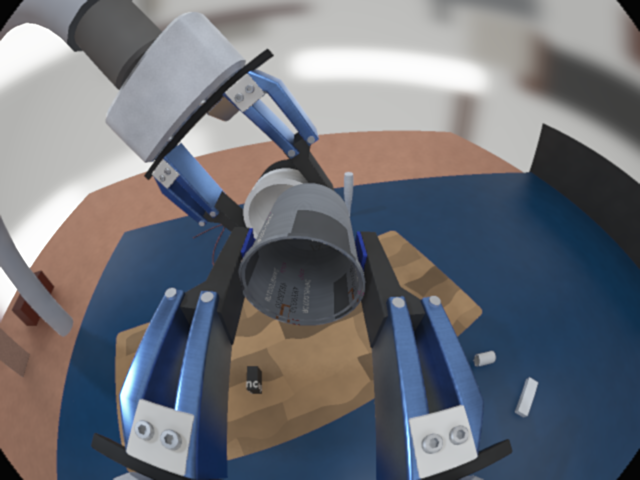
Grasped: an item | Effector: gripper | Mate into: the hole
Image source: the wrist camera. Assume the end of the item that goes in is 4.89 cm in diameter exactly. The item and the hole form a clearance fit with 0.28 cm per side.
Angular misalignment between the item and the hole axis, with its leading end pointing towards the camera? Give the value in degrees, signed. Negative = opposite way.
+2

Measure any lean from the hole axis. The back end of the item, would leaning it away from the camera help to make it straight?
No

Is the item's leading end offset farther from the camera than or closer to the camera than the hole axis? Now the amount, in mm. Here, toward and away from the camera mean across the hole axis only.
closer, 17 mm

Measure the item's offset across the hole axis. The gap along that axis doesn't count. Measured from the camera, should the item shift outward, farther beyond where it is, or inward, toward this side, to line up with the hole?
Outward

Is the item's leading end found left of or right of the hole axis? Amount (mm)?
right, 19 mm

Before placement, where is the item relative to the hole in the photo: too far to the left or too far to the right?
It's too far to the right.

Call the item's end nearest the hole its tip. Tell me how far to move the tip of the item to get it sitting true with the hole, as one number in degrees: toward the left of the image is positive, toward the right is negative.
3°

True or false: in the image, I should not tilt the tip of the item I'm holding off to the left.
False

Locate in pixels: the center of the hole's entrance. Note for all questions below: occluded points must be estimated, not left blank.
(283, 217)

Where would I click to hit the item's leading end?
(310, 219)

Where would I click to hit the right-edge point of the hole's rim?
(318, 222)

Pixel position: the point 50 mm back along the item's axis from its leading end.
(302, 275)

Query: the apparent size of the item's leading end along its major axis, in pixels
77 px

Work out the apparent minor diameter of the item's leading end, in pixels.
67 px

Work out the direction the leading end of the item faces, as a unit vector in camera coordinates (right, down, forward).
[0.04, -0.57, 0.82]

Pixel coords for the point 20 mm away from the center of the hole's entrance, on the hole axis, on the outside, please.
(279, 231)

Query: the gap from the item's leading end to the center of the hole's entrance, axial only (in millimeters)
28 mm

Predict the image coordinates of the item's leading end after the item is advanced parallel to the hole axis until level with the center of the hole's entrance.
(310, 201)

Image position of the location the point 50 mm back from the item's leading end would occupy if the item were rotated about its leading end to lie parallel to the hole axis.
(307, 273)

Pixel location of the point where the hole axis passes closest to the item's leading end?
(278, 237)
